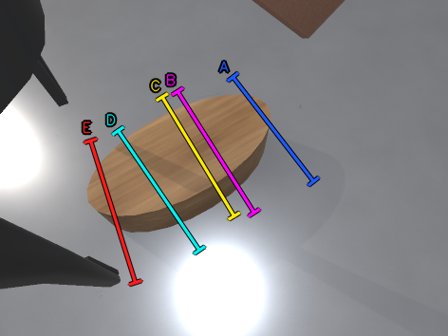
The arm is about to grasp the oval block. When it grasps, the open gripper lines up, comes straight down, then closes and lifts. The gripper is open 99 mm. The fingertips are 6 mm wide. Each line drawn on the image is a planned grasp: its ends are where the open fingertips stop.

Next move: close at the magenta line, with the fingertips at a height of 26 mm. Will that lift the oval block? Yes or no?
Yes
